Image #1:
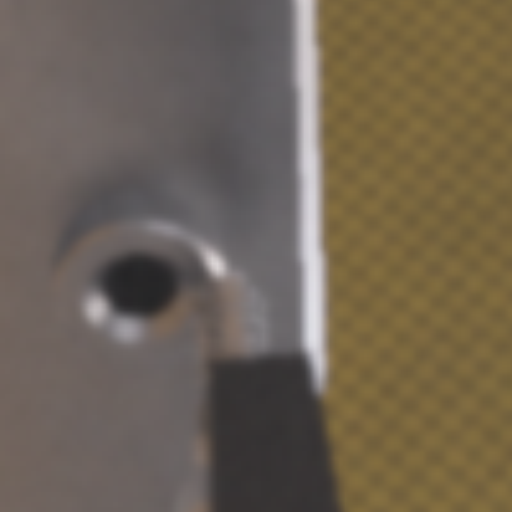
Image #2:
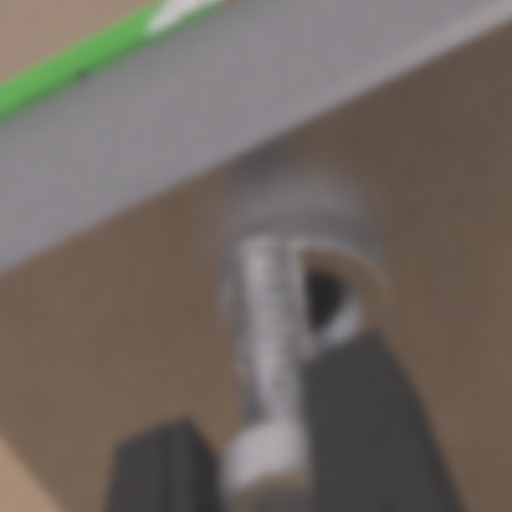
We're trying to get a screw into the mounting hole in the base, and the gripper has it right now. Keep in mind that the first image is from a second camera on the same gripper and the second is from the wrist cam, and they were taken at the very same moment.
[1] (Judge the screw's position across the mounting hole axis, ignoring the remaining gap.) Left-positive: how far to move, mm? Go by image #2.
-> -3.1 mm
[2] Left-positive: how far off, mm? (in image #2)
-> 3.1 mm
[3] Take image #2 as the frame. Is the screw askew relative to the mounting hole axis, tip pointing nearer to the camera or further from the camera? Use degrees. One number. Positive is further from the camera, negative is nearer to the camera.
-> 0
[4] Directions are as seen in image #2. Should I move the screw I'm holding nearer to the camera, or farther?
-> I should move it farther.
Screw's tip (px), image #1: [226, 299]
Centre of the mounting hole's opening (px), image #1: [139, 297]
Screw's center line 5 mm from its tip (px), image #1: [228, 336]
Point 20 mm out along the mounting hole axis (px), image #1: [142, 450]
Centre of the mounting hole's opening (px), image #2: [306, 311]
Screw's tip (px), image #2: [264, 265]
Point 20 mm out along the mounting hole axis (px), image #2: [323, 466]
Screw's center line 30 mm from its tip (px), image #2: [285, 508]
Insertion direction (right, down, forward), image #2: [0.00, -0.67, 0.74]
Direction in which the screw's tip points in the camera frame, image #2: [0.00, -0.67, 0.74]
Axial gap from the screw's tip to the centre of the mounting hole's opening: 1.5 mm
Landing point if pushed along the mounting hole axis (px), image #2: [264, 254]
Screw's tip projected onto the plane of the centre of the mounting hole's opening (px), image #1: [225, 288]
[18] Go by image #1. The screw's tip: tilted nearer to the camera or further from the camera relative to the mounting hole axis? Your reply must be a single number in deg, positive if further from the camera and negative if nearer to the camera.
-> 0
